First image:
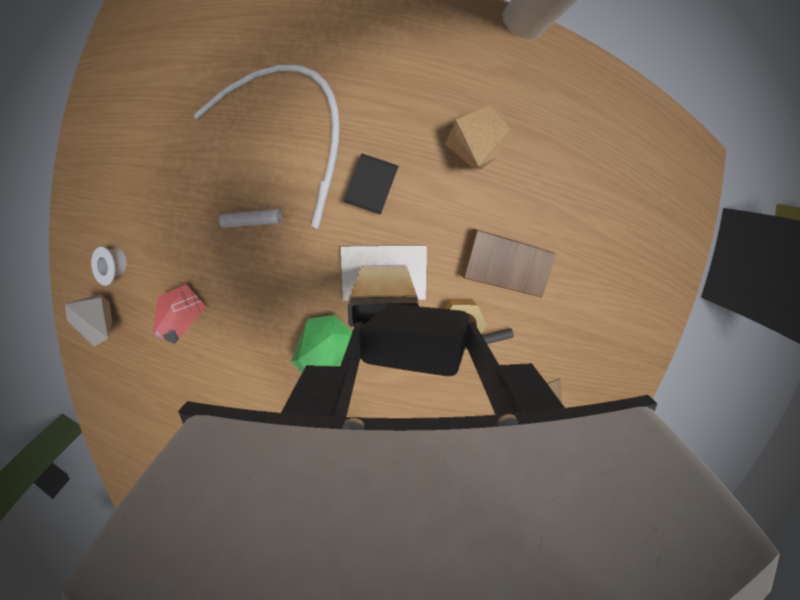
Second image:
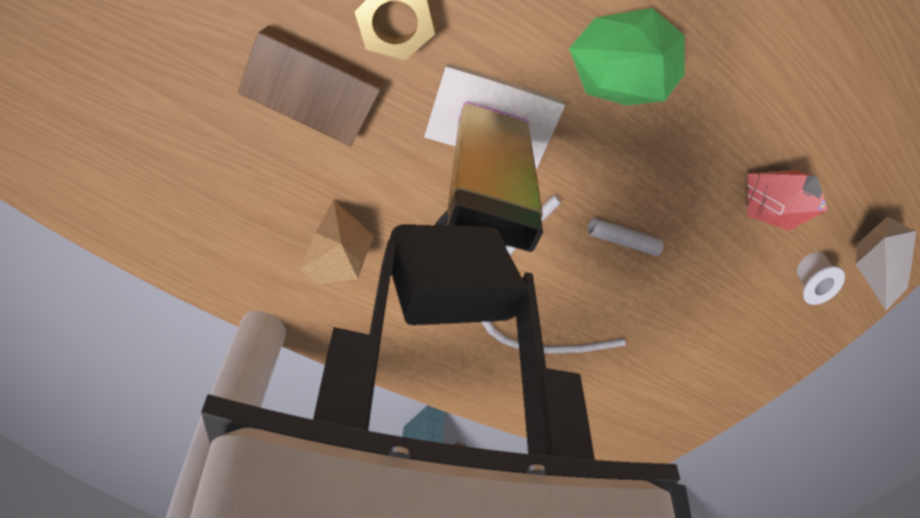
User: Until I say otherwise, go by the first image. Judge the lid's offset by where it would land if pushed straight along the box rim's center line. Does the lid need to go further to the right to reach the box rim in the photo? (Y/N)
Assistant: N
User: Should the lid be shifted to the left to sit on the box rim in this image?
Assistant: Yes
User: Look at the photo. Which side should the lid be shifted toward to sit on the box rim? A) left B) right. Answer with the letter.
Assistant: A
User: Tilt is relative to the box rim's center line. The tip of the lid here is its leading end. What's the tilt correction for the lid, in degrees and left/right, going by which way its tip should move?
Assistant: 20.4° left
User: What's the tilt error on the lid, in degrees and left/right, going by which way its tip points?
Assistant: 20.4° right
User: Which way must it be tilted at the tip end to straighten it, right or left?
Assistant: left
